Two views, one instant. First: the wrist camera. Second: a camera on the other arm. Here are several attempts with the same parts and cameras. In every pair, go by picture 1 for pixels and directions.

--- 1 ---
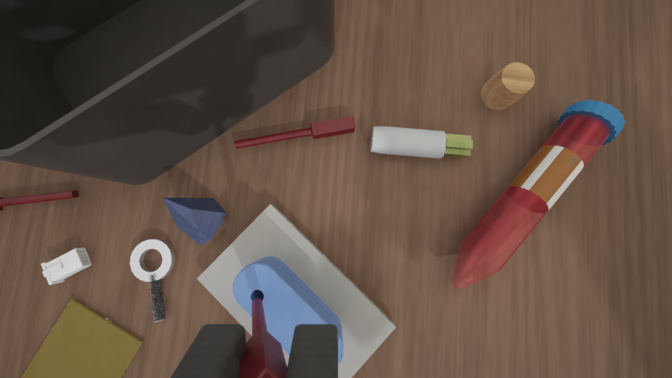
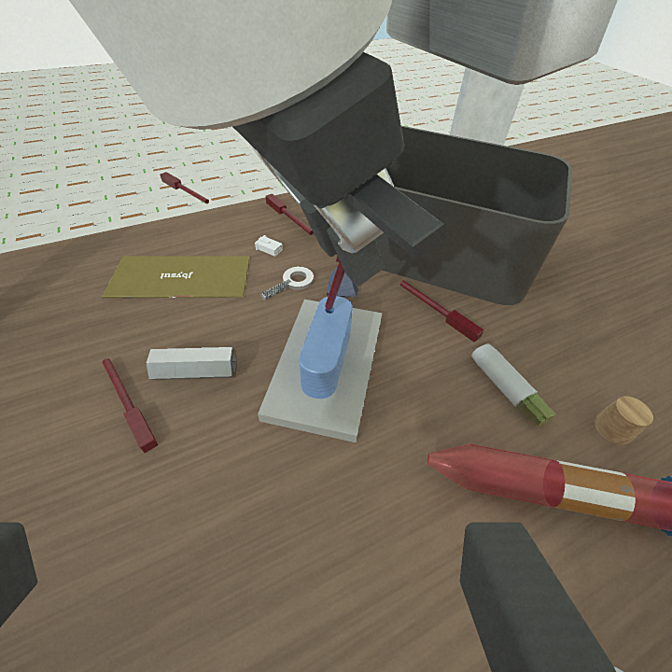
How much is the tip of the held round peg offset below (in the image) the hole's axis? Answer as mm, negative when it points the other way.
2
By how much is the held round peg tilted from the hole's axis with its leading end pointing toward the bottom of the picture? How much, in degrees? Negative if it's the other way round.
1
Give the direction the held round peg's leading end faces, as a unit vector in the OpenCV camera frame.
[-0.29, 0.13, 0.95]
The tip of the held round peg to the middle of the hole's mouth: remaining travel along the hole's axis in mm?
5 mm

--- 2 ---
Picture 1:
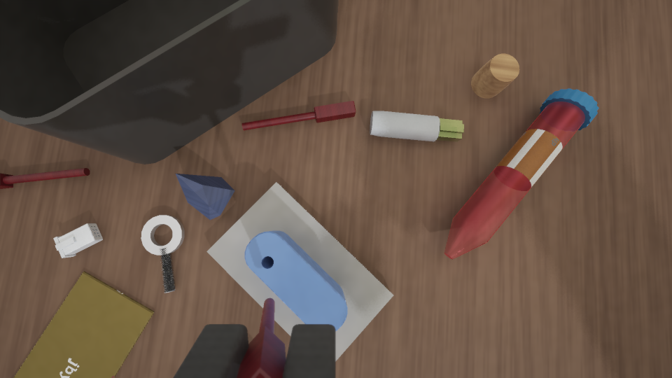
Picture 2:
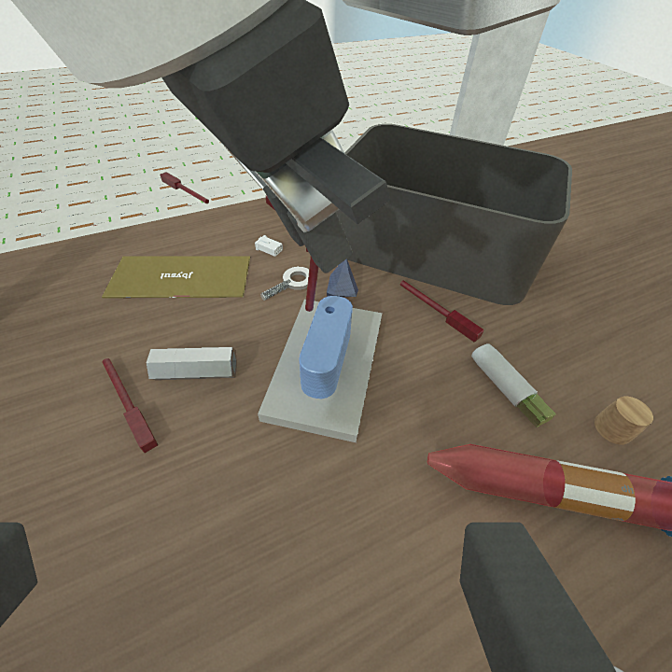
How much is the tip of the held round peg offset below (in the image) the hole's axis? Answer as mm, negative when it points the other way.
16
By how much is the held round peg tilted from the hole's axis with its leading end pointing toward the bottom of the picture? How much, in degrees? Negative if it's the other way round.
1
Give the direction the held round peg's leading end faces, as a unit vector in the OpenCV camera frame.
[-0.20, 0.14, 0.97]
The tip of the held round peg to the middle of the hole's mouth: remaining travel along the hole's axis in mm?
12 mm

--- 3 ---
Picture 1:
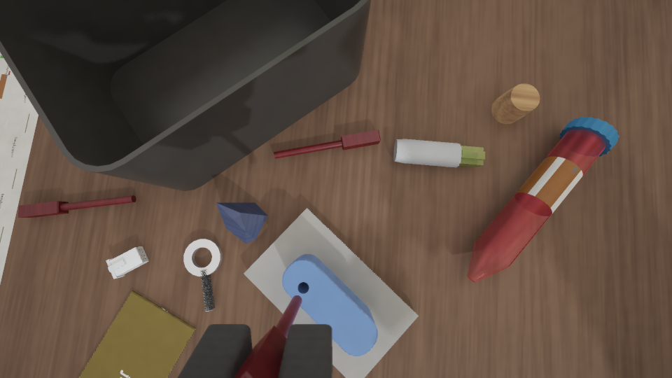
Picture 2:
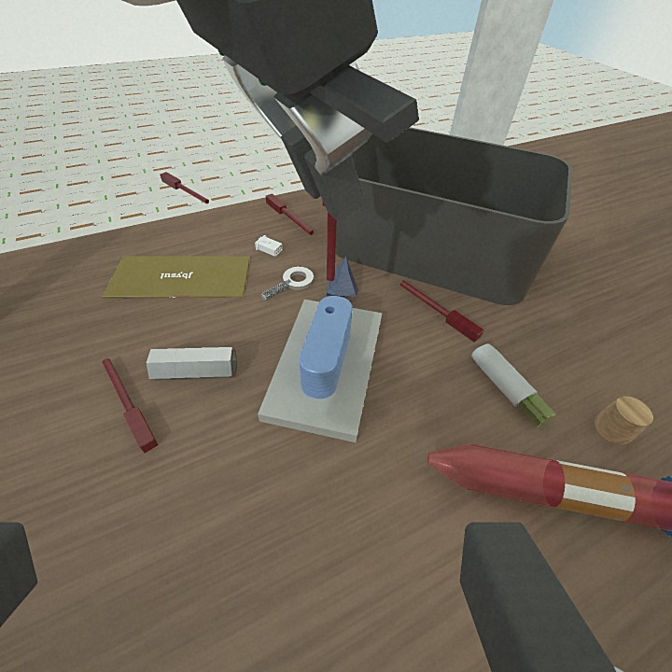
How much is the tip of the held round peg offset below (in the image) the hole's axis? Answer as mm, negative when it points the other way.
0
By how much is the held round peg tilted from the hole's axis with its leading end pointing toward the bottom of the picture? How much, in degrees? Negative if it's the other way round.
0
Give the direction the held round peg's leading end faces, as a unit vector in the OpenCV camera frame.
[0.00, 0.12, 0.99]
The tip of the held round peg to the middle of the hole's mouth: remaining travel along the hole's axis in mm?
24 mm
